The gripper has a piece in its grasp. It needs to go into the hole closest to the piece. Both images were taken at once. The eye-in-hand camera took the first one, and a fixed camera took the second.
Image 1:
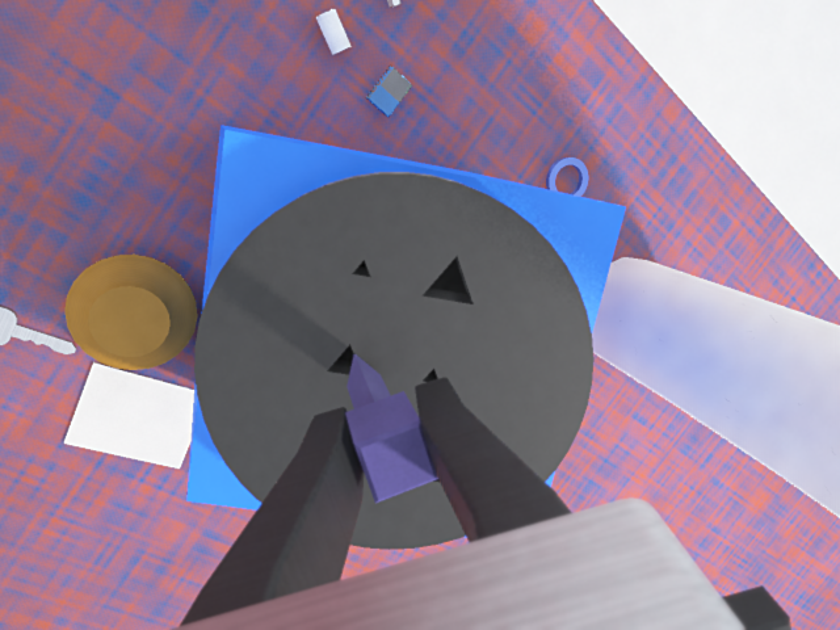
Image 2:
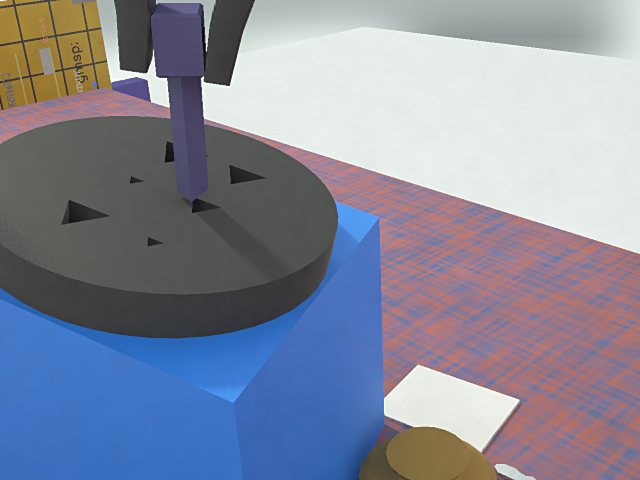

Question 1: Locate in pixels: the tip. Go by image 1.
(360, 371)

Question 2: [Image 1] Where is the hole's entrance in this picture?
(346, 364)

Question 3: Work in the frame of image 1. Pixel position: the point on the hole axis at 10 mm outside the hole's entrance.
(344, 374)

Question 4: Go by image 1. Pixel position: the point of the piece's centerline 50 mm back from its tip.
(384, 430)

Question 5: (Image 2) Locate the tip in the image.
(192, 194)

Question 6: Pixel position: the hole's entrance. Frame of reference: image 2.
(202, 205)

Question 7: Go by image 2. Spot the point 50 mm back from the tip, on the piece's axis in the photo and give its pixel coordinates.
(181, 64)

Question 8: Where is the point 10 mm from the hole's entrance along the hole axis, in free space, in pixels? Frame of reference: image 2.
(204, 182)

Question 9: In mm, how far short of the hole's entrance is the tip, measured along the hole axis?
3 mm

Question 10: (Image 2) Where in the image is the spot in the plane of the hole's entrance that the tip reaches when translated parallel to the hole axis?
(191, 200)

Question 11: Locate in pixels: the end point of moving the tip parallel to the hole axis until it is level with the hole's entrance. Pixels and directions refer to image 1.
(360, 368)

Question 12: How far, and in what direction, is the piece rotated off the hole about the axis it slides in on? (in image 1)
27 degrees counterclockwise

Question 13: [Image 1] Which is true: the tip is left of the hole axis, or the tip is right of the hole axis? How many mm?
right, 5 mm

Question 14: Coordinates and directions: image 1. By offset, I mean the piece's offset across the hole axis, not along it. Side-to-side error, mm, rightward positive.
5 mm

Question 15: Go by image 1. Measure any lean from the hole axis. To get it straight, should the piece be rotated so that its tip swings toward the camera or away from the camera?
Toward the camera

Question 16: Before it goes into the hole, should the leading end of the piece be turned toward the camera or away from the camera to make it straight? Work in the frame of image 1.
toward

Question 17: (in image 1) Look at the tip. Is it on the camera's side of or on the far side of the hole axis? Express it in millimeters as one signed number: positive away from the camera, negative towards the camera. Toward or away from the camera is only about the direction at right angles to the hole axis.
1

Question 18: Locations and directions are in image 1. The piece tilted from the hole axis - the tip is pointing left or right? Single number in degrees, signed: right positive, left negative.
-9

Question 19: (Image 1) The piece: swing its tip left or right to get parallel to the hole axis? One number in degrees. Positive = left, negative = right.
-9

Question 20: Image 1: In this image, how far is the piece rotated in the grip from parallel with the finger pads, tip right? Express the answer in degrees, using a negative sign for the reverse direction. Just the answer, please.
-10
